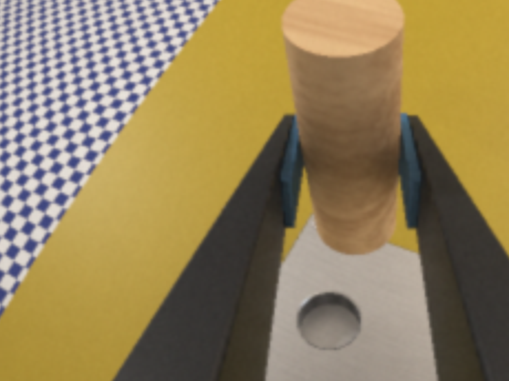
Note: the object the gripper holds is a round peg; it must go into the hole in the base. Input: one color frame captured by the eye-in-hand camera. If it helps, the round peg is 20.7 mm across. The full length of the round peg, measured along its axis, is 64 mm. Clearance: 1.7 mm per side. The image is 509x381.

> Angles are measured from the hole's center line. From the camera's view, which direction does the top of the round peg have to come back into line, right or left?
Right

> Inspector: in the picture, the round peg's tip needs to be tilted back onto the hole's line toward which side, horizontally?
Left

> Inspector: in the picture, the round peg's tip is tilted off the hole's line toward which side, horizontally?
Right

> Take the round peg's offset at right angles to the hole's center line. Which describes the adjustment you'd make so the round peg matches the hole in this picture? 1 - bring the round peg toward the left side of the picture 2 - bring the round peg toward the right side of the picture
1

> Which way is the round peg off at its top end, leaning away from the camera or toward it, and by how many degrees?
Away from the camera, 2°

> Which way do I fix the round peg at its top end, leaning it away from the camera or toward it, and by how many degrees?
Toward the camera, 2°
